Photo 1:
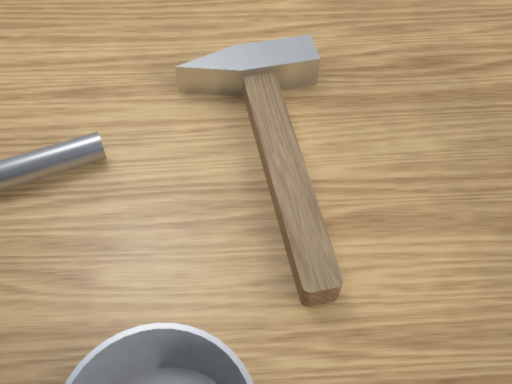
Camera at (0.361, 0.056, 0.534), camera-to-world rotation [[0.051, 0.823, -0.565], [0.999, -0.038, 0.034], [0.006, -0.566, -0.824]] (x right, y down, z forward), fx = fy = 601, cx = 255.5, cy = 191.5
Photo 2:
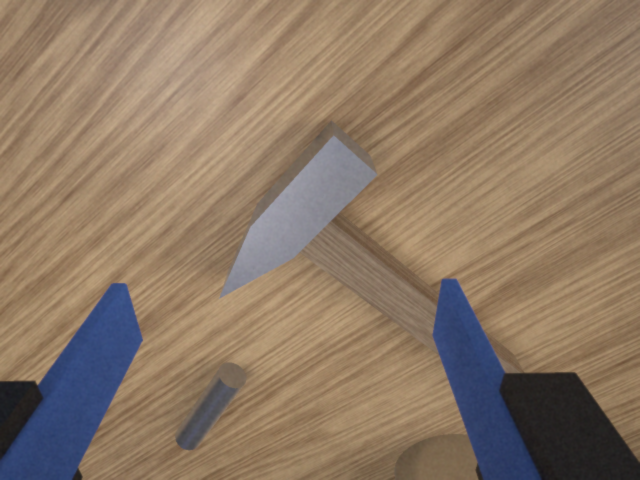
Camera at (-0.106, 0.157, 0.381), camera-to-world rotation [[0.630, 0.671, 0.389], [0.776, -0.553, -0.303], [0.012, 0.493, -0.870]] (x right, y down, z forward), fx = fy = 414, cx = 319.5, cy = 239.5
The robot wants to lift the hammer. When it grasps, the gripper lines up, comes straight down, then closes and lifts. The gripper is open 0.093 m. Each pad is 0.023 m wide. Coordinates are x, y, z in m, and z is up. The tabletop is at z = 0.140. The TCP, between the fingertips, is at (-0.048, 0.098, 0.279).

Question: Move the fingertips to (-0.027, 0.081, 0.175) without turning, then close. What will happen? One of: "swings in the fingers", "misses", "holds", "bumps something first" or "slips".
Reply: misses

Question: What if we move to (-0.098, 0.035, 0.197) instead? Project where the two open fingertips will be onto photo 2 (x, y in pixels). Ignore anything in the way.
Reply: (32, 204) and (225, 202)

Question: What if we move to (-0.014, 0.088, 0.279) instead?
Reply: (195, 385) and (461, 381)

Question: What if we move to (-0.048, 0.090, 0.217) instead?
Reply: (176, 231) and (383, 228)

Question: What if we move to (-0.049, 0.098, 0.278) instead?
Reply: (135, 306) and (433, 302)
